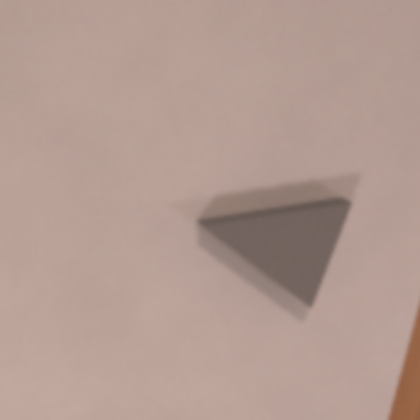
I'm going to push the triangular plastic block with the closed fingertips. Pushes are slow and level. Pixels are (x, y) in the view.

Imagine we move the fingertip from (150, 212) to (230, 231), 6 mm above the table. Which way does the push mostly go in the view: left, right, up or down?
right

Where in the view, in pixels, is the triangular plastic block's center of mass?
(284, 243)

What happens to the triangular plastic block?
It slides along with almost no turn.
